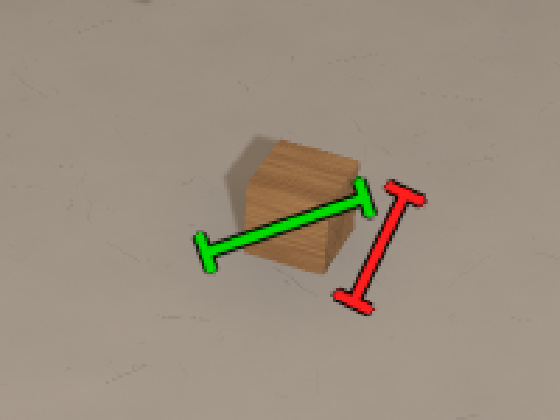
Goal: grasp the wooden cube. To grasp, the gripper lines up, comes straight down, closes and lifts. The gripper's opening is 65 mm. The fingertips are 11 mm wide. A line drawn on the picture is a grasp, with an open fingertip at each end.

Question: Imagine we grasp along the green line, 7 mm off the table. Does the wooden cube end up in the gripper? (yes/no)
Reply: yes
